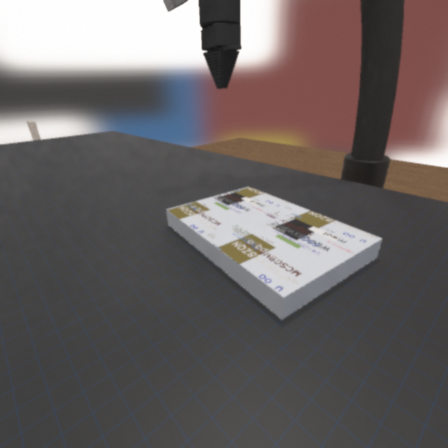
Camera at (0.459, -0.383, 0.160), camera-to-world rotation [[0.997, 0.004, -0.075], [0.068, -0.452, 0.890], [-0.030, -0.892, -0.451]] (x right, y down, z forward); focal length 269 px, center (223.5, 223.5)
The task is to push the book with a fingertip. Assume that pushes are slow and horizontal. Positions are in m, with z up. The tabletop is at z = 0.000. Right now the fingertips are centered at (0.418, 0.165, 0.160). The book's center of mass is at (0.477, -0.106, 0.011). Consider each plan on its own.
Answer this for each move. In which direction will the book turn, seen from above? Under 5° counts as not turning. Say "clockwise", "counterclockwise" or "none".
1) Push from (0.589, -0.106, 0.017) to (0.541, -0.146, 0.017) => clockwise
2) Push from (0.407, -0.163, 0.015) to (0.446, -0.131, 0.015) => none
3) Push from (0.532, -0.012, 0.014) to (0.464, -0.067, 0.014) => counterclockwise
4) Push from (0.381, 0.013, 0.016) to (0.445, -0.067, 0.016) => none
